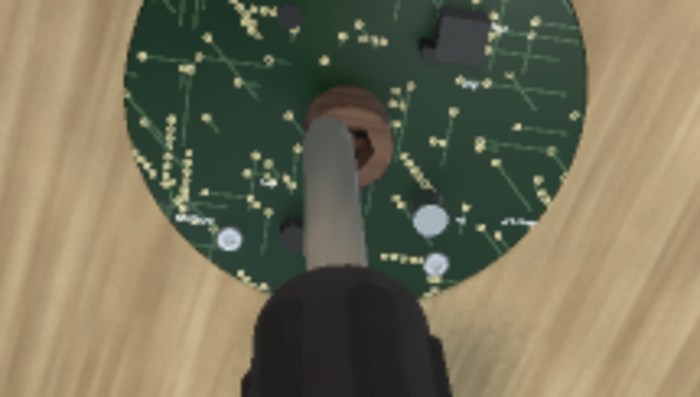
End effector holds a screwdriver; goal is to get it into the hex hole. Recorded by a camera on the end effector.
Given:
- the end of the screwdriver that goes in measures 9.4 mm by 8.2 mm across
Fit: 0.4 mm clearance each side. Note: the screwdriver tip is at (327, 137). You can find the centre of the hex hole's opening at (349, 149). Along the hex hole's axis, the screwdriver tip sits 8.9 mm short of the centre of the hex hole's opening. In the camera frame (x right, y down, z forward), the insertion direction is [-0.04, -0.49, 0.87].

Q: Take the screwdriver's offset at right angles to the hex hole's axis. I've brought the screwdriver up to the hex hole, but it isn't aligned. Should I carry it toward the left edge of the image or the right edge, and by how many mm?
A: The right edge, 4 mm
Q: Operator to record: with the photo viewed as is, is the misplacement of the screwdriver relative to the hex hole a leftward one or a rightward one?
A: Leftward
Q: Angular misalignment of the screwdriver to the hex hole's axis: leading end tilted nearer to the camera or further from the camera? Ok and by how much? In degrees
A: 0°
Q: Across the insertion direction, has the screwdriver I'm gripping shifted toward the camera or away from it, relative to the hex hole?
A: It has shifted toward the camera.
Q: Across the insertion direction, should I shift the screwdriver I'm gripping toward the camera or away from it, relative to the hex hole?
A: I should shift it away from the camera.
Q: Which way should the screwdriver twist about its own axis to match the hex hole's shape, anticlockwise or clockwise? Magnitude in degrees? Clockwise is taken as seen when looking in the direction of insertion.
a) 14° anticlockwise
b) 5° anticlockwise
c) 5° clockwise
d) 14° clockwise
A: d
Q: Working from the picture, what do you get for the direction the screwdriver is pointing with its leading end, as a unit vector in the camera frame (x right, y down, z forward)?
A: [-0.04, -0.49, 0.87]
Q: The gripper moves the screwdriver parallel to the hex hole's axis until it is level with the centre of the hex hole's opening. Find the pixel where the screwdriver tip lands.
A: (326, 120)
